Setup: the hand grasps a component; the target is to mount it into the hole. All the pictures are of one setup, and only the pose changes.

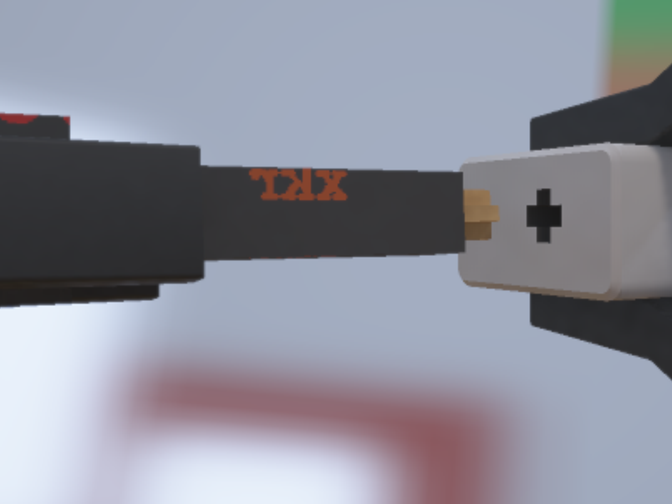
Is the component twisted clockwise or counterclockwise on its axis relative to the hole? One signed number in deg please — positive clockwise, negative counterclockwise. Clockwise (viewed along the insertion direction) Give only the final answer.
-3.7
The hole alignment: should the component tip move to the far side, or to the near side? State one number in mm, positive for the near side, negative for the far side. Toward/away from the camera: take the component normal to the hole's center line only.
0
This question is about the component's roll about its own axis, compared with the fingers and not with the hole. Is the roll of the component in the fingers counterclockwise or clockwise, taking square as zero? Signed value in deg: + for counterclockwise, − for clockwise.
-4.7
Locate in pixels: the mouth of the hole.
(543,216)
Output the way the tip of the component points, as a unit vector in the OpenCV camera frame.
[0.89, 0.00, 0.46]

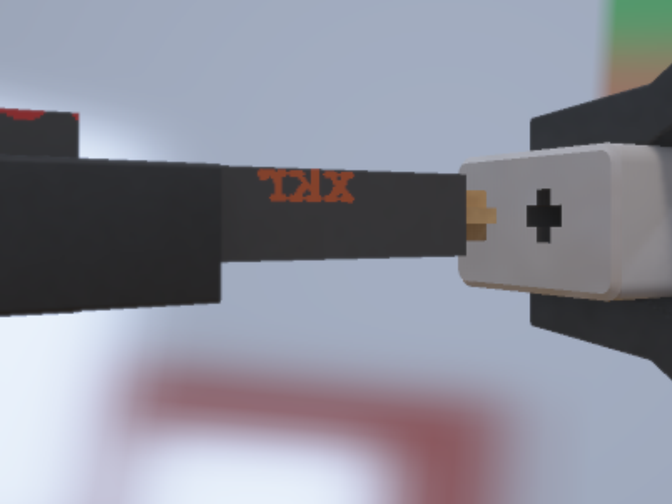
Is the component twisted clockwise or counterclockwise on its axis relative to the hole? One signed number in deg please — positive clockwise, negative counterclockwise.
0.0
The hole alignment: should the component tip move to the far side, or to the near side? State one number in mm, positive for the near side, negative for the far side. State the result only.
0
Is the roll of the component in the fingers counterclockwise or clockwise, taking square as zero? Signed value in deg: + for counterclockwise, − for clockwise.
0.0
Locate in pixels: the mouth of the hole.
(543,216)
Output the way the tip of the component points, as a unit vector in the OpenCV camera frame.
[0.84, 0.00, 0.55]

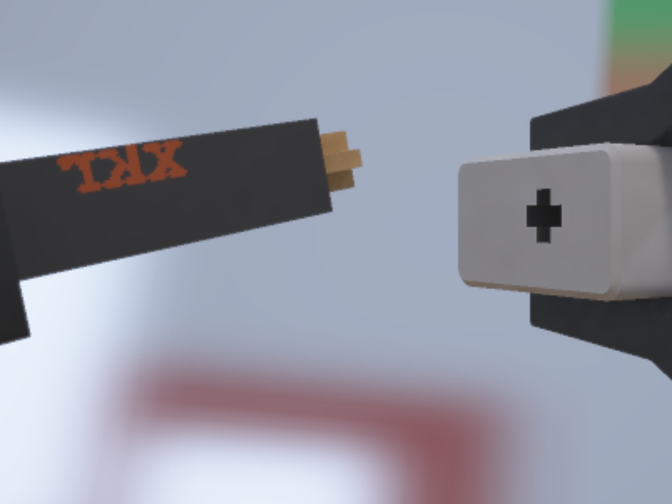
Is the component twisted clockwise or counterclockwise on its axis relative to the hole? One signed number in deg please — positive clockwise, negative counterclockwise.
0.0
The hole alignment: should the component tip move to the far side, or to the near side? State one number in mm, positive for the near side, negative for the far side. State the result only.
-3
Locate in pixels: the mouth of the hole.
(543,216)
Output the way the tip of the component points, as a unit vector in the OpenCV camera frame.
[0.75, -0.19, 0.64]

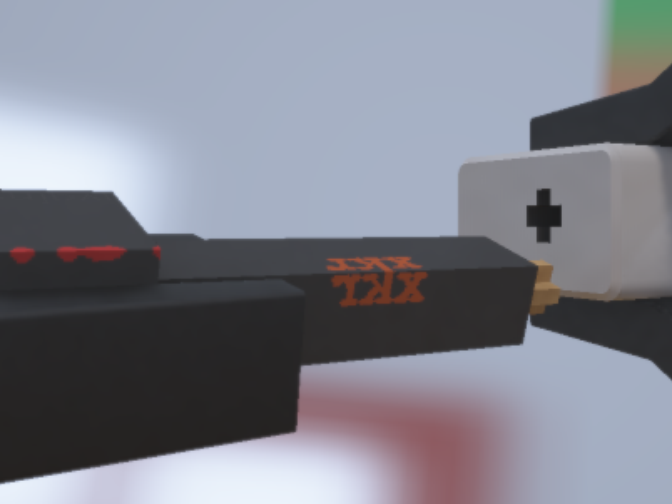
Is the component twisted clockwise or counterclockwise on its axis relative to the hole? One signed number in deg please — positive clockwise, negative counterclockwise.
17.4
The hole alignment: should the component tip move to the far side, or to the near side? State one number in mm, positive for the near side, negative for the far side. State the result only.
-6
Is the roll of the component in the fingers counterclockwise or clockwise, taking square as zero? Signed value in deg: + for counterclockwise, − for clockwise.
-8.8
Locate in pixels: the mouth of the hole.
(543,216)
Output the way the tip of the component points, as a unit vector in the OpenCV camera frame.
[0.84, 0.00, 0.55]

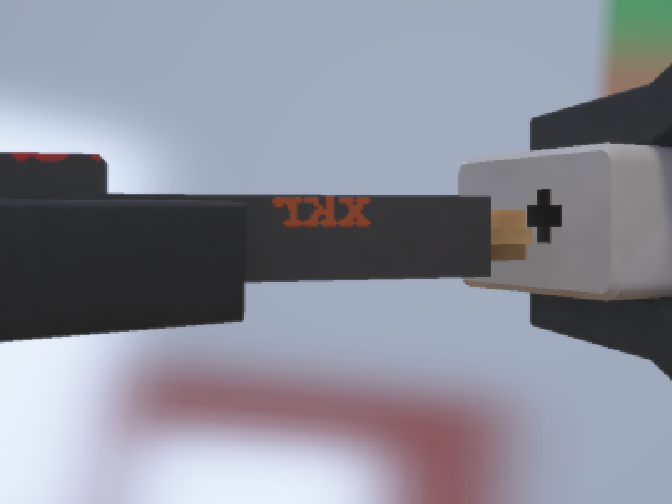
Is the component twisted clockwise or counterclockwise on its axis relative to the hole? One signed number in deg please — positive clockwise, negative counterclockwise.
0.1
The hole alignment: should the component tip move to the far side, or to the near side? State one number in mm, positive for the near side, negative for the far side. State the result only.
-3
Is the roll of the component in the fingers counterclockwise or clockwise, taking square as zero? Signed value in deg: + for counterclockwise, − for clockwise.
3.3
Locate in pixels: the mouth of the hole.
(543,216)
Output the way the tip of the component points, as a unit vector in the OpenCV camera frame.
[0.95, 0.00, 0.30]

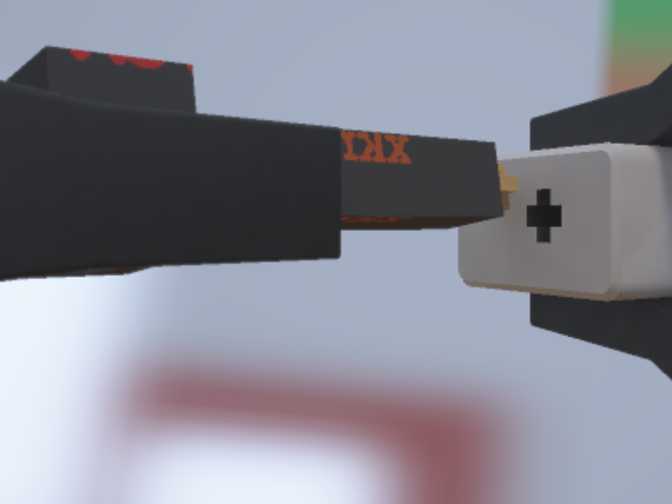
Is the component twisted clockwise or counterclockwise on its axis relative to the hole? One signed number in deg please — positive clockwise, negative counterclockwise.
-9.3
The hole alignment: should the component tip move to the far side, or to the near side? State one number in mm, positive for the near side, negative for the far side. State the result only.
6
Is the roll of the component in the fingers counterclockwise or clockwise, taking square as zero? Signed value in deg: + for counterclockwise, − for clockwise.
9.3
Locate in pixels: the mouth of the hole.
(543,216)
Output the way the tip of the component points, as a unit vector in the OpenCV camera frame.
[0.73, 0.00, 0.68]

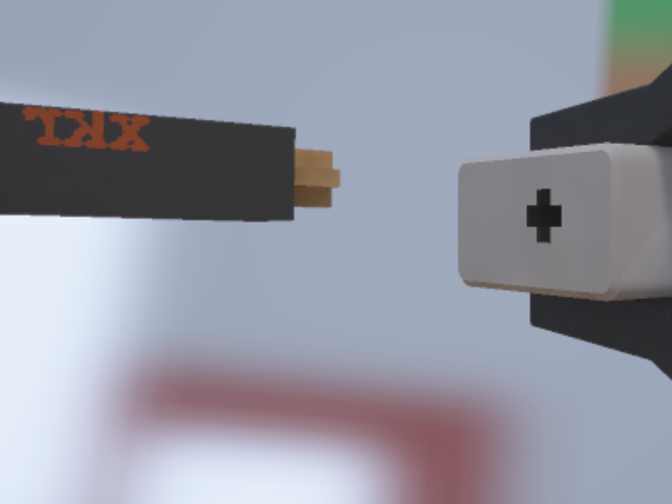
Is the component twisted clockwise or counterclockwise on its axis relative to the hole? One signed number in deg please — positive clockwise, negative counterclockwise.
-0.7
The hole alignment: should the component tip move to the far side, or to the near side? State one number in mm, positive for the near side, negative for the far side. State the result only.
0
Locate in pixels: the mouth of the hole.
(543,216)
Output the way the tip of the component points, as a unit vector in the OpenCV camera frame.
[0.85, 0.03, 0.52]

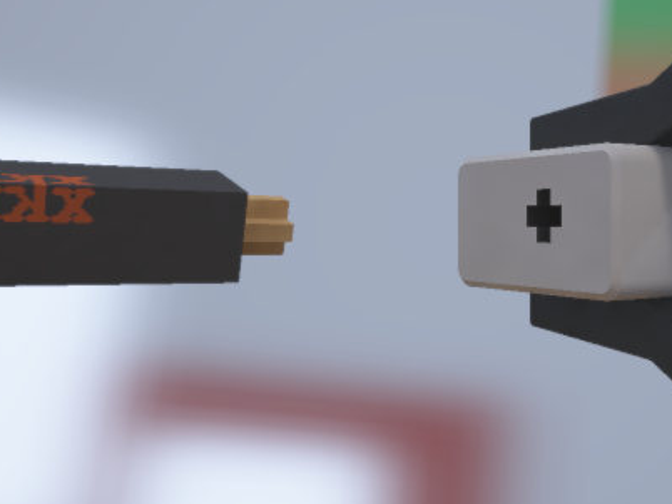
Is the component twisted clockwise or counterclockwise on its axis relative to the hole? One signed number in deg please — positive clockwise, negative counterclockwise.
14.8
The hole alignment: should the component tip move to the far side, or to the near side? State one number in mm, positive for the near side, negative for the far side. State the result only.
1
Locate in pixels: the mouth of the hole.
(543,216)
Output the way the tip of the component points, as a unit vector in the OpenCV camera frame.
[0.86, 0.02, 0.51]
